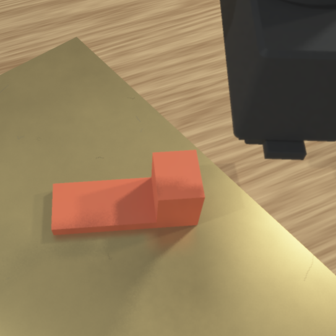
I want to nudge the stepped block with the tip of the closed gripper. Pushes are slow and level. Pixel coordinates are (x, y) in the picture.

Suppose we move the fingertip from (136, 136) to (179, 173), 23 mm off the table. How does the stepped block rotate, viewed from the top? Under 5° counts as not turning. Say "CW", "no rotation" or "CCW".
CW
